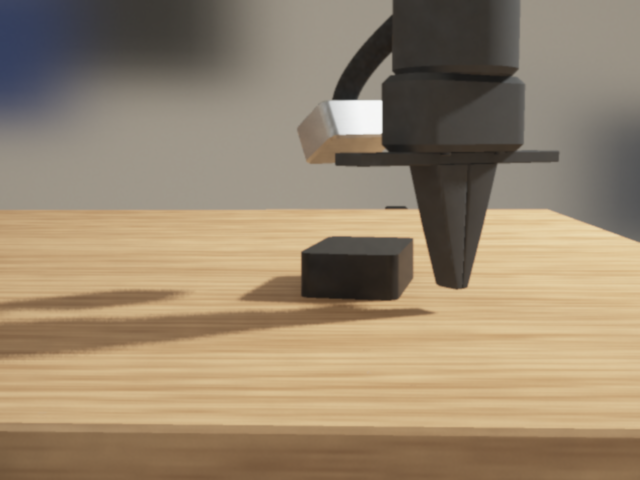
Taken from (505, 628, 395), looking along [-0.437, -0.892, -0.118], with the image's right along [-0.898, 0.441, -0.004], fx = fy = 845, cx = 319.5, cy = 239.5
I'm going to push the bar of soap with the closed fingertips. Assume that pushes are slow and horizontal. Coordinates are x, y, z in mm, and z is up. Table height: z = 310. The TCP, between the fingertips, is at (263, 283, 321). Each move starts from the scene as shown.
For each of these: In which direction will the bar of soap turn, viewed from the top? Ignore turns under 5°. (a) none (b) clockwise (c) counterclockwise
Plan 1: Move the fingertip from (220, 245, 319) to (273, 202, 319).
a
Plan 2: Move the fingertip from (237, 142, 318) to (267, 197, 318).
a
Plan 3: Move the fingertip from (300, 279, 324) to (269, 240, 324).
c
